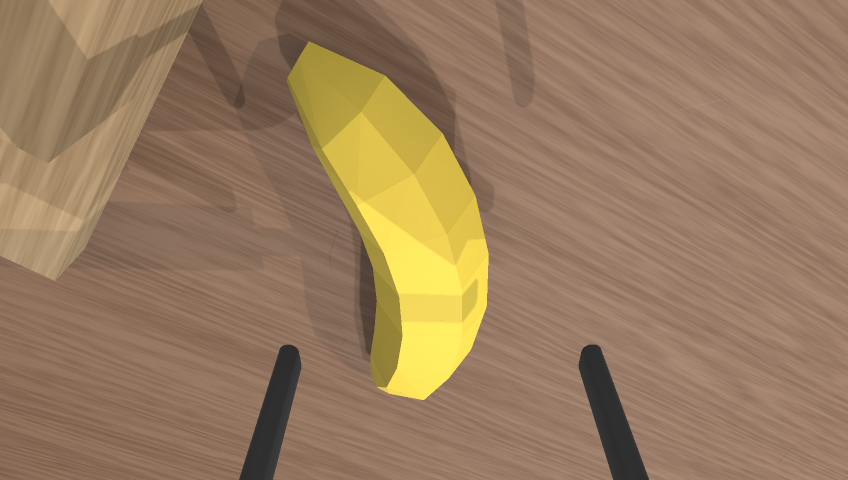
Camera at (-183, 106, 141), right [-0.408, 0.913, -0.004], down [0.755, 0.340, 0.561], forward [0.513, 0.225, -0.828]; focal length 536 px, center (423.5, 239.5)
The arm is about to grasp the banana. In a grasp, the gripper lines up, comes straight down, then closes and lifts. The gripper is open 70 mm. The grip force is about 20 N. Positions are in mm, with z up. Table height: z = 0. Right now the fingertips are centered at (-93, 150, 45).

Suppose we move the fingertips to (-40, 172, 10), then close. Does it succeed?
No

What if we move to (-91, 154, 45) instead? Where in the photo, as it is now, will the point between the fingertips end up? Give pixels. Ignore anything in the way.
(449, 364)

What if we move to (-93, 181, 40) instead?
(542, 374)

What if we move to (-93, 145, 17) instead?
(420, 278)
